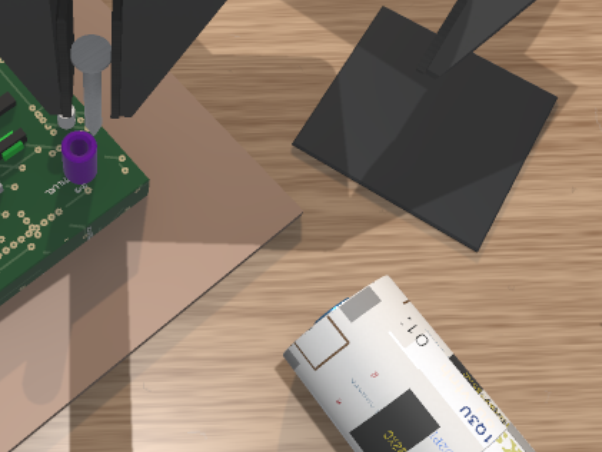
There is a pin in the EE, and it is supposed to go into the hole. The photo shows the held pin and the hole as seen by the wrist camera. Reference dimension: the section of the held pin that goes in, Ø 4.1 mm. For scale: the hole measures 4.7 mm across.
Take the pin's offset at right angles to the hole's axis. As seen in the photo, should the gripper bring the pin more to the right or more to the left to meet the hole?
It should bring it more to the left.
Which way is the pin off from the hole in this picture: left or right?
right
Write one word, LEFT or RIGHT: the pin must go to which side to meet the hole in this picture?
LEFT
